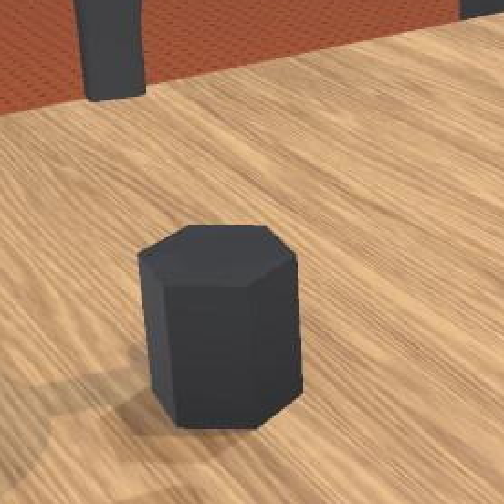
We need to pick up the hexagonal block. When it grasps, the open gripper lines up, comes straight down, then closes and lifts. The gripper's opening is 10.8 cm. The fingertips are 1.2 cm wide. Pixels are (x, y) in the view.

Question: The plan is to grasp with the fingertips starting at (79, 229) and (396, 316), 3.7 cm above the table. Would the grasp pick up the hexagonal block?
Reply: Yes
